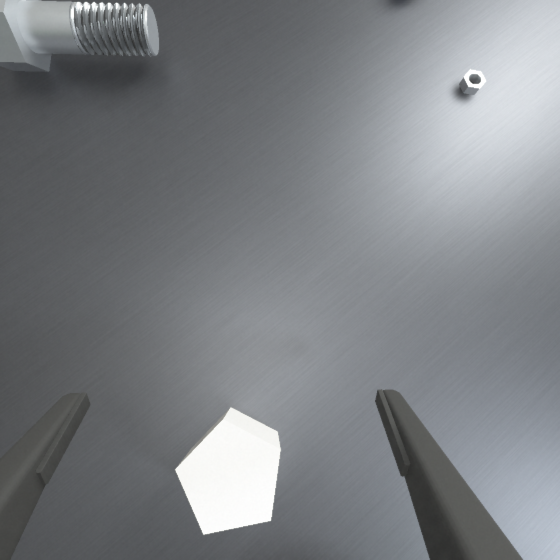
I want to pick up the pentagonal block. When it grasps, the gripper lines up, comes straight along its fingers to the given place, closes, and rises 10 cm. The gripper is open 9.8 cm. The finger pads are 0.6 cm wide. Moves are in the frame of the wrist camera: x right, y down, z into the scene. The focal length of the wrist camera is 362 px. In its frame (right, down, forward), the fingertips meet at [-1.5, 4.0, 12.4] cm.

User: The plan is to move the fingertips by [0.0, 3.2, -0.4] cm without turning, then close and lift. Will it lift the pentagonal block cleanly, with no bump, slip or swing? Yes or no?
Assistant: Yes

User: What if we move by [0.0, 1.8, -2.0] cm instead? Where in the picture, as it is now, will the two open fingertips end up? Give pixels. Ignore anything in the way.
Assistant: [52, 486] and [393, 478]

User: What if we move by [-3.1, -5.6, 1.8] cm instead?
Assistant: [34, 238] and [286, 239]

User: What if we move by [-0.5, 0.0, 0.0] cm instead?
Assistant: [73, 398] and [360, 394]

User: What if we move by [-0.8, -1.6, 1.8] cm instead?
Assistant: [93, 341] and [344, 339]
